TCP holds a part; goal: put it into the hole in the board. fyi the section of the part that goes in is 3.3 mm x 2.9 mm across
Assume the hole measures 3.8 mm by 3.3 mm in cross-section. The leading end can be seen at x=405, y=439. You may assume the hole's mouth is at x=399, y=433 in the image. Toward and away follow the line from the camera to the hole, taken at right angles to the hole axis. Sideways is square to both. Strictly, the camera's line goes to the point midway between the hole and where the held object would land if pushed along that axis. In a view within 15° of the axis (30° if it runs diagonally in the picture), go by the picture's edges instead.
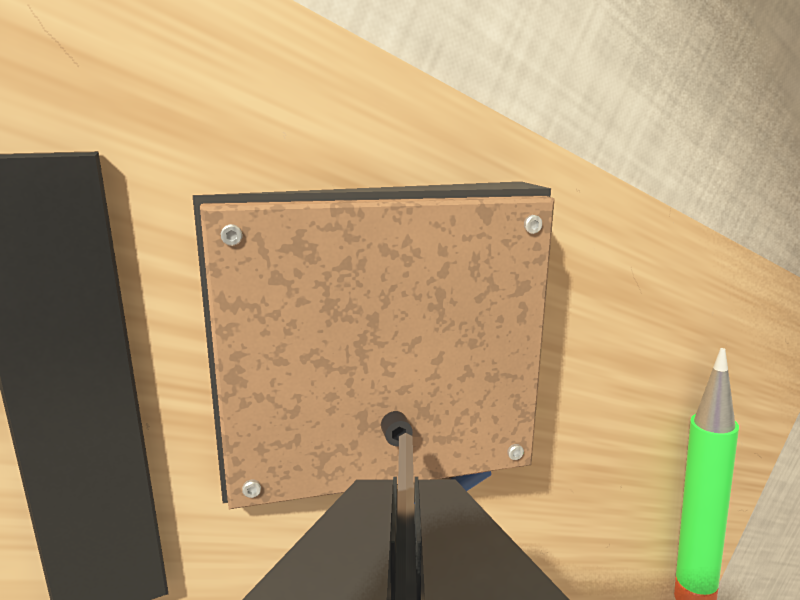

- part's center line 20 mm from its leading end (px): x=405, y=488
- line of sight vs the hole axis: 33°
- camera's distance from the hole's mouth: 13.5 cm
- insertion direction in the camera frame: [-0.25, -0.29, 0.92]
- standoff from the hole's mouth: 6.4 mm
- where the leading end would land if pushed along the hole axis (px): x=398, y=425
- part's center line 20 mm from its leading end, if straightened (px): x=433, y=494

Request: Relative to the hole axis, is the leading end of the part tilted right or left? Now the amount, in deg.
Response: 11° right

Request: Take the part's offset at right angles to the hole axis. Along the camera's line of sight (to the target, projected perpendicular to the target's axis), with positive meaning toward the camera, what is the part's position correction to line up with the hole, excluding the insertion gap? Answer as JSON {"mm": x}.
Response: {"mm": -2.1}

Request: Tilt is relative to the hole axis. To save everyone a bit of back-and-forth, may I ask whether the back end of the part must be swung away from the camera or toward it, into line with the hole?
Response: Away
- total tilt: 16°
